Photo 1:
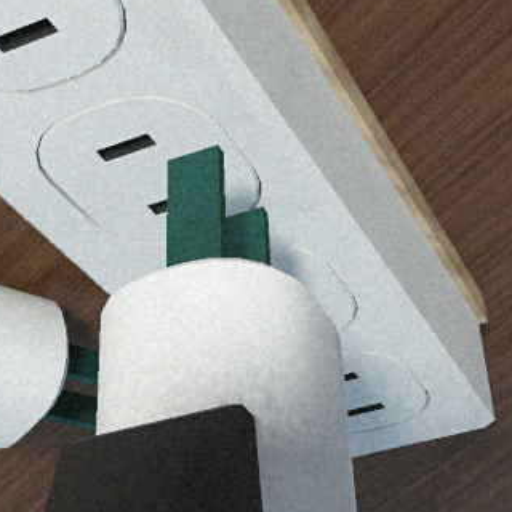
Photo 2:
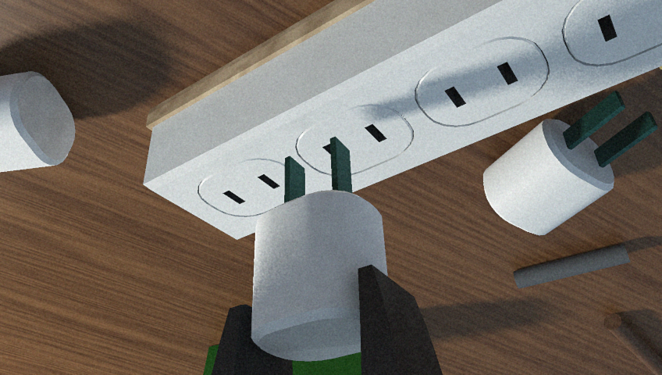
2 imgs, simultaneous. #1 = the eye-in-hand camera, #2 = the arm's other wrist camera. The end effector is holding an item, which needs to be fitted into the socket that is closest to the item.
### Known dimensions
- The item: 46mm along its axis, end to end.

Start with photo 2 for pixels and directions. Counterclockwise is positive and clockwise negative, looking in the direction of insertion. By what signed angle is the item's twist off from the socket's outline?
-2°
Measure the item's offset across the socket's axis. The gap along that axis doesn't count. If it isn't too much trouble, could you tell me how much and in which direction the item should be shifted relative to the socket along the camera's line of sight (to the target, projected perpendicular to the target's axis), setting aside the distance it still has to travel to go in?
7 mm away from the camera
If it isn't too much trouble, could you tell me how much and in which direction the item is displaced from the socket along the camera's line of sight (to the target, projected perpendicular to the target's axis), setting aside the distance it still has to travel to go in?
7 mm toward the camera
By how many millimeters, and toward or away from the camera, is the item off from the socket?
7 mm toward the camera.
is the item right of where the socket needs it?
no
